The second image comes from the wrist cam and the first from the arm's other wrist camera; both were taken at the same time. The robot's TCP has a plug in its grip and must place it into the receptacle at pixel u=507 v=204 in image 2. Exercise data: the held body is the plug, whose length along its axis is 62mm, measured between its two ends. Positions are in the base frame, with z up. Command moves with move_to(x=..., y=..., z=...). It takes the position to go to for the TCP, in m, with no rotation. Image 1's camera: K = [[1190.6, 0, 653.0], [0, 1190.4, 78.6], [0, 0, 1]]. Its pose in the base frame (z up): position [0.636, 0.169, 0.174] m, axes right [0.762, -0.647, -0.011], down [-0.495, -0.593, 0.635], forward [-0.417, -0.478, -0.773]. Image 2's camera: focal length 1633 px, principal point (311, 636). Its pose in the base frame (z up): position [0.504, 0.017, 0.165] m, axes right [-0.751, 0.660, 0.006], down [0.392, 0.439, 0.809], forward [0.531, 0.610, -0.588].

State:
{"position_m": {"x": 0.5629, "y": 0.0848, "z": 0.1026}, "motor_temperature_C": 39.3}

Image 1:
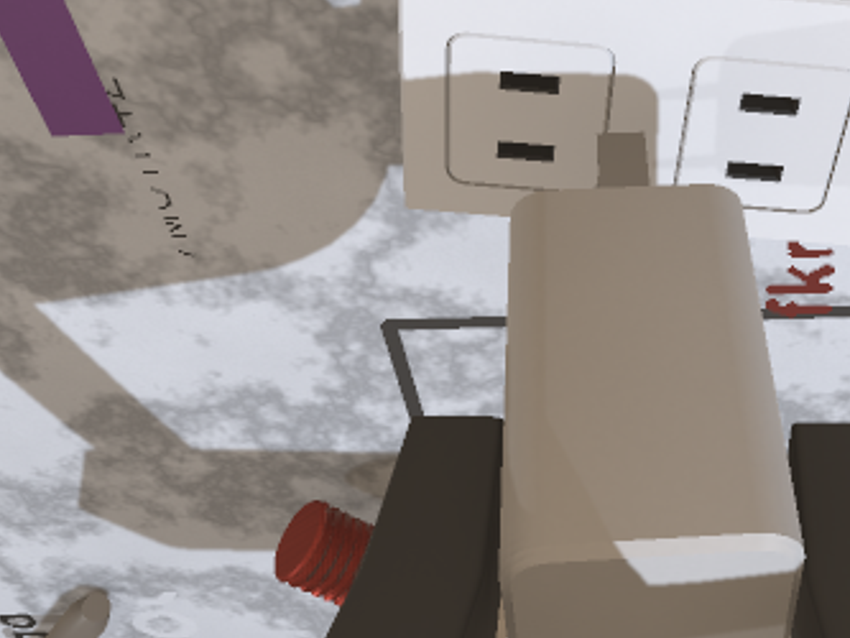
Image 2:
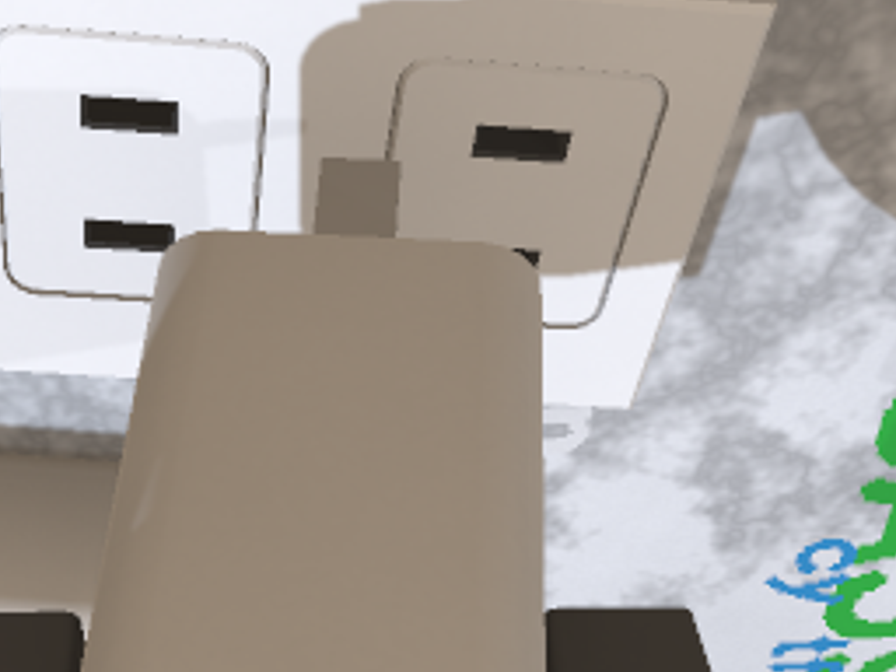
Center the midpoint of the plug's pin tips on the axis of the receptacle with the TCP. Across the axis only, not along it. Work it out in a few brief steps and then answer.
Now at {"x": 0.5629, "y": 0.0848, "z": 0.1026}
Move by {"x": -0.0077, "y": 0.0110, "z": 0.0000}
x: 0.5629 - 0.0077 = 0.5552
y: 0.0848 + 0.0110 = 0.0958
z: 0.1026 + 0.0000 = 0.1026
Answer: move_to(x=0.5552, y=0.0958, z=0.1026)
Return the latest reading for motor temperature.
39.3 C
